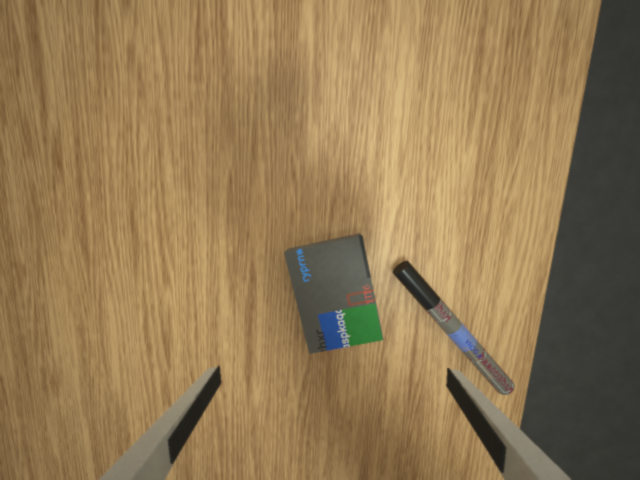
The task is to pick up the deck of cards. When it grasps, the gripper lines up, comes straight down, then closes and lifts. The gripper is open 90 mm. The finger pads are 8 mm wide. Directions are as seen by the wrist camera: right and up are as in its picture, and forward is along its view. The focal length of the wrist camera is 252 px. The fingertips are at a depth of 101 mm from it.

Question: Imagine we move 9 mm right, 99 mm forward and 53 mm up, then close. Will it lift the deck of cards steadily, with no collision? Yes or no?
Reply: No

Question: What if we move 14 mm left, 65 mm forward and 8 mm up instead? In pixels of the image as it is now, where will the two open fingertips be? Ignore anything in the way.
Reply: [238, 310] and [375, 310]

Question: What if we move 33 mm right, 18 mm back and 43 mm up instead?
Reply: [299, 274] and [577, 272]
